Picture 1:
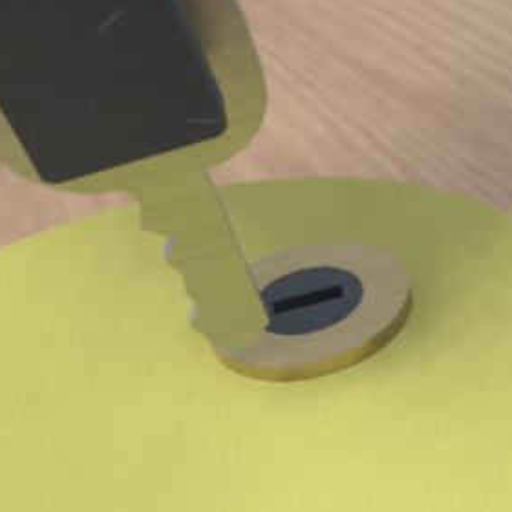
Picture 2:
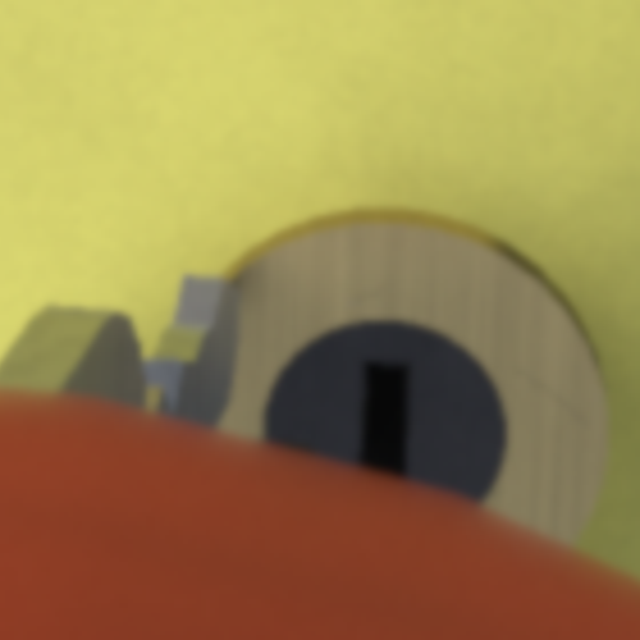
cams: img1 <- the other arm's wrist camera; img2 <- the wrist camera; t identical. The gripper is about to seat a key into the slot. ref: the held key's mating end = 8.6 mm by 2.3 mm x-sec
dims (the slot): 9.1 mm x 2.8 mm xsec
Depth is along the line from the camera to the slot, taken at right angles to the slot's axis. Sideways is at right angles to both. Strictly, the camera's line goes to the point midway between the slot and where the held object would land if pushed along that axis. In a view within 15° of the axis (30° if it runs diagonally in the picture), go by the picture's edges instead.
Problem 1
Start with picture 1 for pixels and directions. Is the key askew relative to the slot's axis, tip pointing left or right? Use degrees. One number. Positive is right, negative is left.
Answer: 2

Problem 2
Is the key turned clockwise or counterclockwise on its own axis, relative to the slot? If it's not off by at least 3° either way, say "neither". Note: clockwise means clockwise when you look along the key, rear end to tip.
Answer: neither

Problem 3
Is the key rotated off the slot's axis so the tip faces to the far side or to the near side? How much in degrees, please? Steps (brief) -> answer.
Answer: If it were straight, the key would be seen about 54° from end-on
It's seen about 47° from end-on
Its rear end leans 54 - 47 = 7° to the near side, so its tip points to the far side
Answer: far side, 7°

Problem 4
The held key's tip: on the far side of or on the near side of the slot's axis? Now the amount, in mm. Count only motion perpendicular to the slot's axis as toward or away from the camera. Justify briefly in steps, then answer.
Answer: Picture 1: tip at [239, 342], slot at [307, 299]
Picture 2: tip at [221, 310], slot at [384, 433]
Let g be the gap along the axis, d the offset away from picture 1's camera, and s the offset to the right in picture 1
s ≈ -9.5 mm
In picture 1 it looks -2.7 mm out along the axis: 0.81 g + 0.58 d + 0.02 s = -2.7
In picture 2 it looks -9.7 mm across the axis (right is positive): 0.99 d + 0.1 s = -9.7
Solving: g = 3.2 mm, d = -8.8 mm
Answer: near side, 8.8 mm
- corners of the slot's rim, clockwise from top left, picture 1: [271, 302], [340, 285], [344, 296], [273, 314]
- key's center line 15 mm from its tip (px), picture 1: [198, 254]
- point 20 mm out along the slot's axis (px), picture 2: [377, 596]
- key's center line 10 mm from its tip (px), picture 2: [186, 376]
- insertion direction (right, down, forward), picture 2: [0.07, -0.23, 0.97]
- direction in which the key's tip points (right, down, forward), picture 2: [0.19, -0.20, 0.96]
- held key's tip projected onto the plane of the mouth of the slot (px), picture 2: [225, 290]
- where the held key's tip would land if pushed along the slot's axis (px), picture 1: [247, 361]

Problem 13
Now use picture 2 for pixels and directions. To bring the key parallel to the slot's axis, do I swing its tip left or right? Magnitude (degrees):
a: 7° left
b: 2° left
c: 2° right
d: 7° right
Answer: a

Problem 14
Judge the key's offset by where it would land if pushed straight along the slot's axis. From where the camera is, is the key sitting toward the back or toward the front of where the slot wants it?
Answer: front

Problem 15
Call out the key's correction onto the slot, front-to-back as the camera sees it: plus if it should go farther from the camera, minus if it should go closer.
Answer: +7.8 mm
